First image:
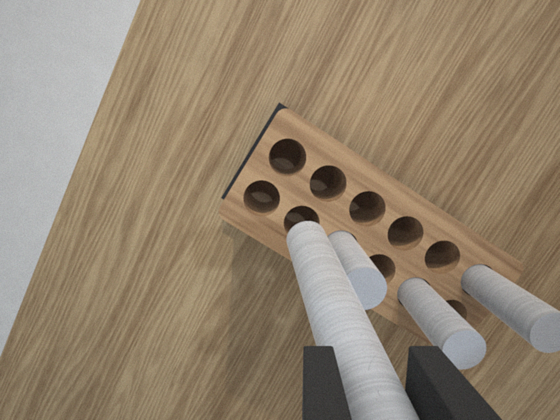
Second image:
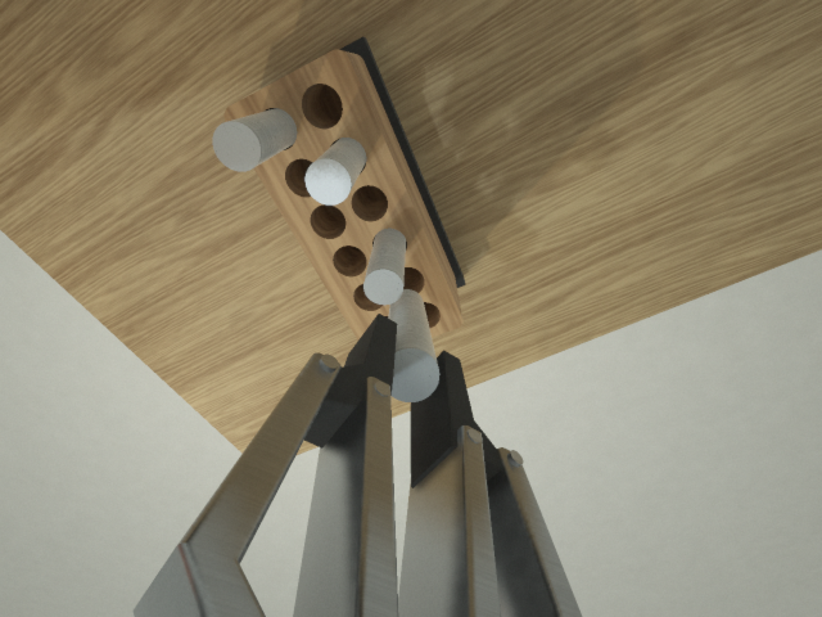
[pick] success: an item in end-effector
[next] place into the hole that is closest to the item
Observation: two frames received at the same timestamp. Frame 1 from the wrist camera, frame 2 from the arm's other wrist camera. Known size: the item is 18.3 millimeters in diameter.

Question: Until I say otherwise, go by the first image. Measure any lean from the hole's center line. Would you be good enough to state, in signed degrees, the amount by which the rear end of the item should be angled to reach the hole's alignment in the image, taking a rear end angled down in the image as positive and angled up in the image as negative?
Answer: -14.5°
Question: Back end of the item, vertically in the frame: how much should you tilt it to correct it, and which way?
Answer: 14.5°, up
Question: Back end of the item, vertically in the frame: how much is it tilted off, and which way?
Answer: 14.5°, down
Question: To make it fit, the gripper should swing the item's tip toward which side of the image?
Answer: Right
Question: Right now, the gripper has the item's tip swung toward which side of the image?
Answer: Left
